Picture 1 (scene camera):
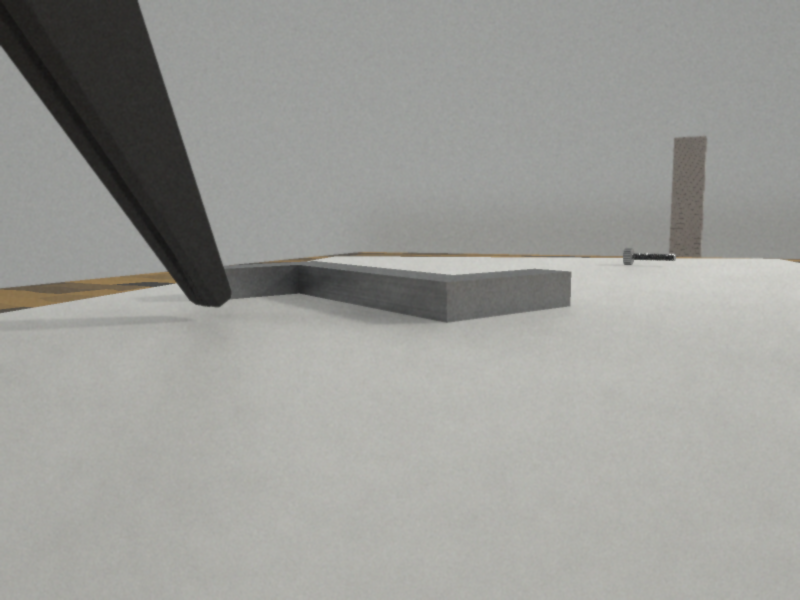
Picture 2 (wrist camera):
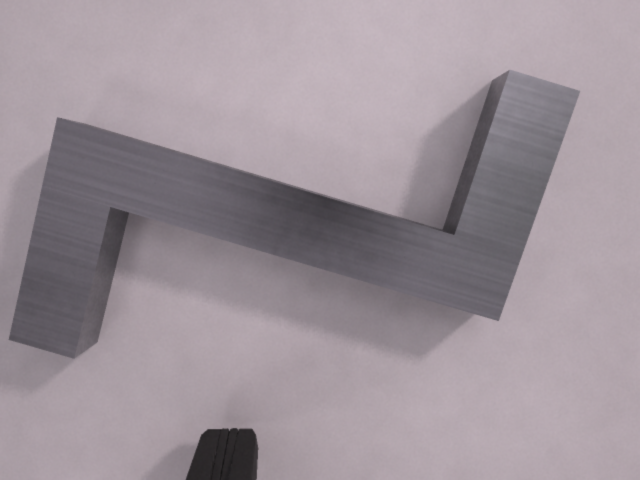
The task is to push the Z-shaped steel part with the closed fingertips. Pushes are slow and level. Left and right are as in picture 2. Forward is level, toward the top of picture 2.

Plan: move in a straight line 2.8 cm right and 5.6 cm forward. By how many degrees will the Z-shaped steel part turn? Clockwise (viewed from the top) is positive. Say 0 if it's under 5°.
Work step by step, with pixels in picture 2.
The push goes from [231, 434] to [357, 189].
In picture 2, it goes mostly up.
The center of mass is at [284, 218].
The push's line passes right of the center of mass.
Pushing up, right of the center of mass, turns it counterclockwise.
Answer: -18

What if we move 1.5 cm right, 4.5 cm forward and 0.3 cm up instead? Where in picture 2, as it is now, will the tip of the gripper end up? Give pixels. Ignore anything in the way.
[293, 244]
